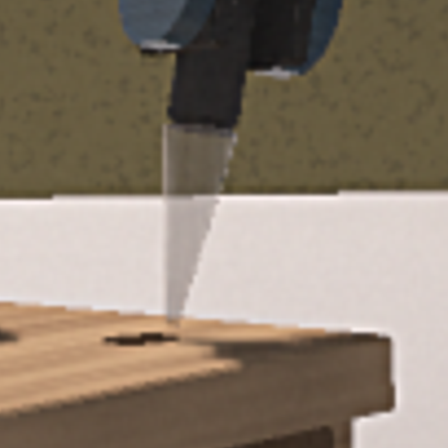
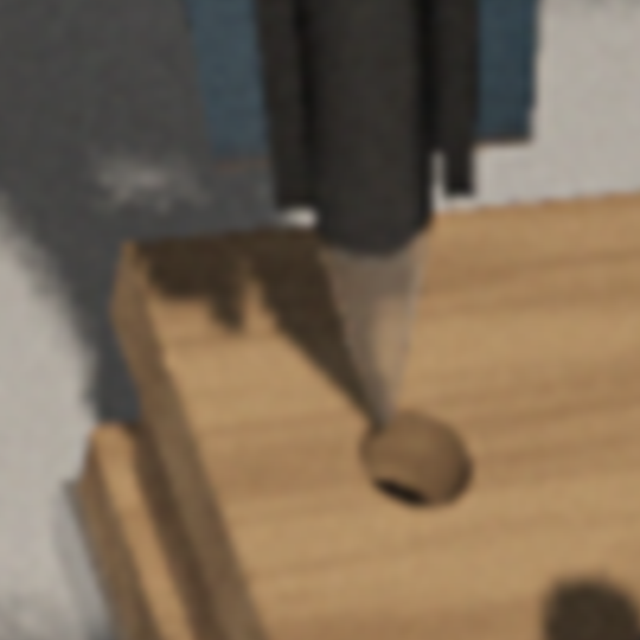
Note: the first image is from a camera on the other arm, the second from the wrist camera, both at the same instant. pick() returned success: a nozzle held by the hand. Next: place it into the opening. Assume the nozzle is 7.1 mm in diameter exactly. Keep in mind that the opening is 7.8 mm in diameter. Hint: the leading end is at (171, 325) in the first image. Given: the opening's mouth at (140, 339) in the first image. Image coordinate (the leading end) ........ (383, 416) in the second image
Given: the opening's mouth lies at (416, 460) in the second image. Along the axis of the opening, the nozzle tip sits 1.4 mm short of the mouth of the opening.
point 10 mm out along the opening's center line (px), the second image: (455, 359)
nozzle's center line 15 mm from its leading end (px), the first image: (194, 175)
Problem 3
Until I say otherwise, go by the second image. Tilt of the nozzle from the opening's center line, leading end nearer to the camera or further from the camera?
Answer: further
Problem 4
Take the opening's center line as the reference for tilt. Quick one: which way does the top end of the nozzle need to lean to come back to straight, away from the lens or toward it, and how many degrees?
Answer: Away from the lens, 9°
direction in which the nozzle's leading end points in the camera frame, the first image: [-0.16, 0.99, -0.05]
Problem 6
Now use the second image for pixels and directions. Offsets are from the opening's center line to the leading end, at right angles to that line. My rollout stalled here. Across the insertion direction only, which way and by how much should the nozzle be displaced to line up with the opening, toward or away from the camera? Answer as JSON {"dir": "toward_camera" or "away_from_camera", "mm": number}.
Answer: {"dir": "toward_camera", "mm": 1.1}
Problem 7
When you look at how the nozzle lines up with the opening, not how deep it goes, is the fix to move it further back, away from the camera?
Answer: No
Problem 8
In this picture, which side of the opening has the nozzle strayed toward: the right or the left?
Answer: It has strayed toward the left.
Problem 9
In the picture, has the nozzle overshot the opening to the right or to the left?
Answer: It has overshot to the left.
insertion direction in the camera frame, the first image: [0.07, 0.99, 0.09]
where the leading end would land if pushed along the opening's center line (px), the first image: (172, 338)
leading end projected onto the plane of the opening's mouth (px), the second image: (379, 429)
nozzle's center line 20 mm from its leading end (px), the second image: (373, 208)
